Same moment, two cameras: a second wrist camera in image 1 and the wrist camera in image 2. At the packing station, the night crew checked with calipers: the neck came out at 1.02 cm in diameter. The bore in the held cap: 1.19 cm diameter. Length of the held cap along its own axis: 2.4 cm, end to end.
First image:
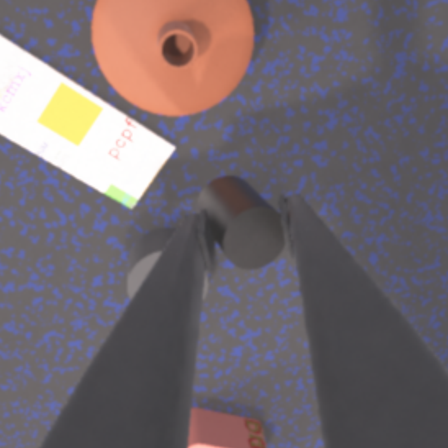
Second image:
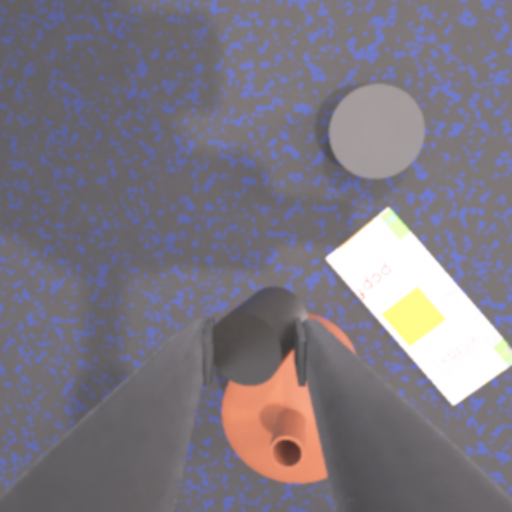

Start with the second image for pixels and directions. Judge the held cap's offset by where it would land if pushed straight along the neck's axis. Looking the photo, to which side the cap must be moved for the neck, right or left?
Right

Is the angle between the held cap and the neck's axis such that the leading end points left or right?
Right

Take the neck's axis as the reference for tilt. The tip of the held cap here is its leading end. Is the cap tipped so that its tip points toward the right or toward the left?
Its tip points toward the right.

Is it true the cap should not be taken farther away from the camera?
No

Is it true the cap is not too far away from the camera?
Yes
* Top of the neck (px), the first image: (178, 50)
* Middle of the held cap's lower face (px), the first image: (225, 203)
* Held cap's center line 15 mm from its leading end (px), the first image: (244, 225)
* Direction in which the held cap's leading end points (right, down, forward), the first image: [-0.35, -0.38, 0.86]
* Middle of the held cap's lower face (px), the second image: (276, 317)
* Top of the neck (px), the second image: (286, 452)
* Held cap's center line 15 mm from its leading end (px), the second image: (257, 336)
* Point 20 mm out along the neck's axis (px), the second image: (280, 499)
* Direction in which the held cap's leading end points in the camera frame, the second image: [0.33, -0.13, 0.93]
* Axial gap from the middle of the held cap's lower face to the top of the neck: 0.67 cm
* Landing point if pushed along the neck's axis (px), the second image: (279, 309)
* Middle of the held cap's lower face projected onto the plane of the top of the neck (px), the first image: (223, 194)
